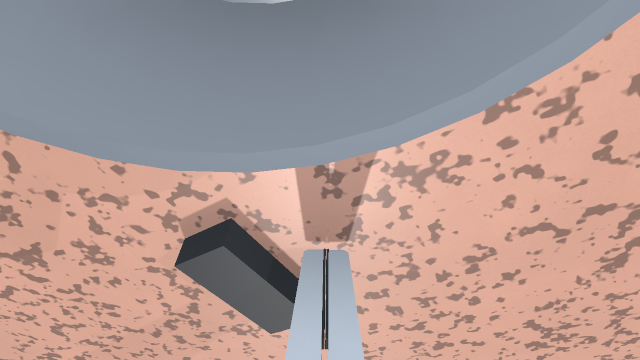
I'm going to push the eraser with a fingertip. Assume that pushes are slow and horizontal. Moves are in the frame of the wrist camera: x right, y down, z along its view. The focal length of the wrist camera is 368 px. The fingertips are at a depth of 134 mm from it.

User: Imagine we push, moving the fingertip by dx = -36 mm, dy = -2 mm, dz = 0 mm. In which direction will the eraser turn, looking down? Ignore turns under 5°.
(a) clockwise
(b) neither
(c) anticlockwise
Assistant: c
